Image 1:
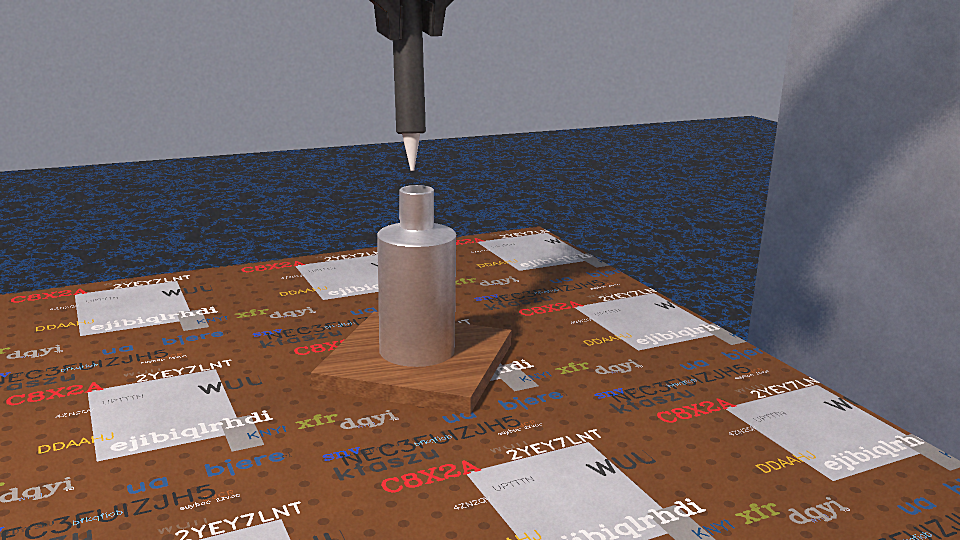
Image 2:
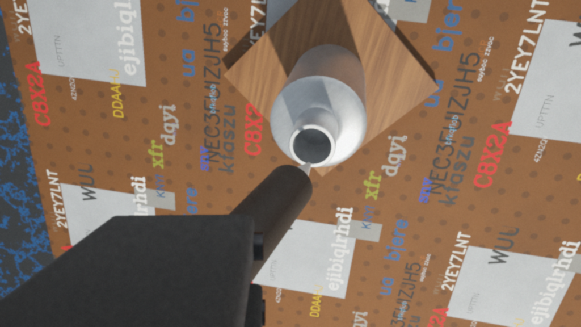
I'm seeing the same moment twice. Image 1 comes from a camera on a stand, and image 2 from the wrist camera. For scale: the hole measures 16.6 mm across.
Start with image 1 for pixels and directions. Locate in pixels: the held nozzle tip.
(412, 170)
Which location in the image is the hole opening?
(416, 189)
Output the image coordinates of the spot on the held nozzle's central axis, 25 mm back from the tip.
(410, 126)
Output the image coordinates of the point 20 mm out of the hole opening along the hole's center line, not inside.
(416, 155)
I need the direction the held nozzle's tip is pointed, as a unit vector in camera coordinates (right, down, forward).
[0.03, 0.99, 0.14]
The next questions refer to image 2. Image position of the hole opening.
(311, 146)
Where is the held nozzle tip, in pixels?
(308, 164)
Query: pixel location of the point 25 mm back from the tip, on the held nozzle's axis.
(287, 190)
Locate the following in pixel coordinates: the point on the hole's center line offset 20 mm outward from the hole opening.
(306, 167)
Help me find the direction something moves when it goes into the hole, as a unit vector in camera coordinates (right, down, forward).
[0.14, -0.44, 0.89]
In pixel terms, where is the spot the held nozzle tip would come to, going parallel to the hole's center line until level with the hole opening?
(311, 152)
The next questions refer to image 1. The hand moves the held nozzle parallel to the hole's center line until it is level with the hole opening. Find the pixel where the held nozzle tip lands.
(412, 189)
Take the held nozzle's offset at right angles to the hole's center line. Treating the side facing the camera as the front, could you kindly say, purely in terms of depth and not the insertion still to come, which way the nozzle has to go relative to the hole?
Toward the back
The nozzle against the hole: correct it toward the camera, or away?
away
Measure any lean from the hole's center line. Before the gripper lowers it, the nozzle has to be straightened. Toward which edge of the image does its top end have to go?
Right
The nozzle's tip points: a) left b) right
b
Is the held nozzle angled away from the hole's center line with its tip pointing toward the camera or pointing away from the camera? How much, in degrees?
toward, 12°
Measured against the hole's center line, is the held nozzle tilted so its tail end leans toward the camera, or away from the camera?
away
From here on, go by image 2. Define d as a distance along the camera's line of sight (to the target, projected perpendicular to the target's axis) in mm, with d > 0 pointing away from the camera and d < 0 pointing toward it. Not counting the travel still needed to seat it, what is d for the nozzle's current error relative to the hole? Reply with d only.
3
